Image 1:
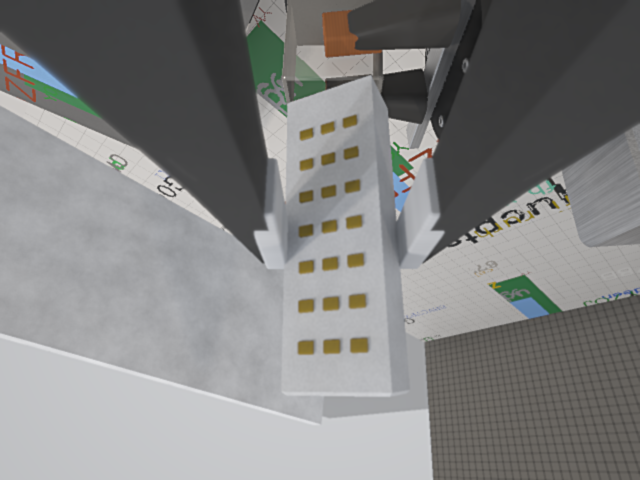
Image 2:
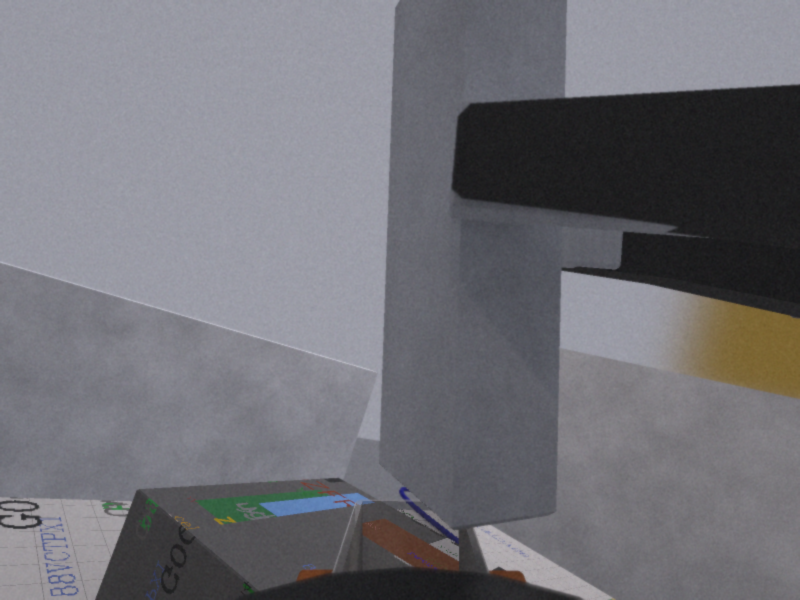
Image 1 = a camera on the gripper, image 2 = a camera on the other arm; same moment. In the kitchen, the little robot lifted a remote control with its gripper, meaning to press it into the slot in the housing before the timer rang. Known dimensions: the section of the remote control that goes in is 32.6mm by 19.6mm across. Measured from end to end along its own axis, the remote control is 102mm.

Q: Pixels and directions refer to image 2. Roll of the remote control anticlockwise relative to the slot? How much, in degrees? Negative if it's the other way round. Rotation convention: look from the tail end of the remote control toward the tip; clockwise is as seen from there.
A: 23

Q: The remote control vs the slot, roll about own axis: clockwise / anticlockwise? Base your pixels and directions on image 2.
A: Anticlockwise
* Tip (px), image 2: [456, 489]
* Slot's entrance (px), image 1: [332, 98]

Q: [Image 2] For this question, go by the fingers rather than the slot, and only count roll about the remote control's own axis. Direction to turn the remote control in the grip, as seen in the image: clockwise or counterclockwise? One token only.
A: clockwise

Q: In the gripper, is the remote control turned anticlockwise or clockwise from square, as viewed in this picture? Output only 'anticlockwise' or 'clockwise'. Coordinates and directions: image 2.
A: anticlockwise
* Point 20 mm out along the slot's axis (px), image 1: [331, 142]
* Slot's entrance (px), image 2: [410, 532]

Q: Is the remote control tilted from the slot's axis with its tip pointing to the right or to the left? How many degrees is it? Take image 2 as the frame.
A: 2° left

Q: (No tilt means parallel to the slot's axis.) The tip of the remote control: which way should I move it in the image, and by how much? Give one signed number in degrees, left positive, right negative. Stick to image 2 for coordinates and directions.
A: -2°
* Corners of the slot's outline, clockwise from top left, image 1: [286, 80], [378, 80], [373, 115], [292, 115]
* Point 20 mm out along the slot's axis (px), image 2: [409, 427]
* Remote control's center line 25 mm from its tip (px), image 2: [460, 357]
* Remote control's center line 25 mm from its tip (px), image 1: [339, 162]
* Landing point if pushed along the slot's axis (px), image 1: [338, 84]
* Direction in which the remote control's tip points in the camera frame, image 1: [-0.01, -0.94, 0.33]

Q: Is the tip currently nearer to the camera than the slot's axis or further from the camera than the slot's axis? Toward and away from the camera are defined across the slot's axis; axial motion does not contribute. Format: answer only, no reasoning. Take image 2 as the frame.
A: Nearer

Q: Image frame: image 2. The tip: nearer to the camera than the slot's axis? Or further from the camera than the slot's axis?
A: Nearer
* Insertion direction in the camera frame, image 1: [0.03, -0.96, 0.29]
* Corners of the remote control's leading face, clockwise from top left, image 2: [384, 468], [457, 461], [547, 515], [454, 530]

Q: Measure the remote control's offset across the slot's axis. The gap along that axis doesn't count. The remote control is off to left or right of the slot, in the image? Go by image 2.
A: Right

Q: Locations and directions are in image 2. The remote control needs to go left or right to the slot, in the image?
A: Left
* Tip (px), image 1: [338, 104]
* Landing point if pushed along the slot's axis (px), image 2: [456, 537]

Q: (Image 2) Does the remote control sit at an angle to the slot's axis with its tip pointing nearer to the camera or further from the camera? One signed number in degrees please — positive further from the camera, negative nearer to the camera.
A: 2

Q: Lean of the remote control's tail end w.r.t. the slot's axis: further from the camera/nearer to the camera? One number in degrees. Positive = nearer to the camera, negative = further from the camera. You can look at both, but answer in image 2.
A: 2

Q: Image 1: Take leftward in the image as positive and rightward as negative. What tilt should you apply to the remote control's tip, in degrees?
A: -2°

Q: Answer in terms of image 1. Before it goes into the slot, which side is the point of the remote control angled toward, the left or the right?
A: It's angled toward the left.

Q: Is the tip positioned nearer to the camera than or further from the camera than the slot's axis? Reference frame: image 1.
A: Nearer
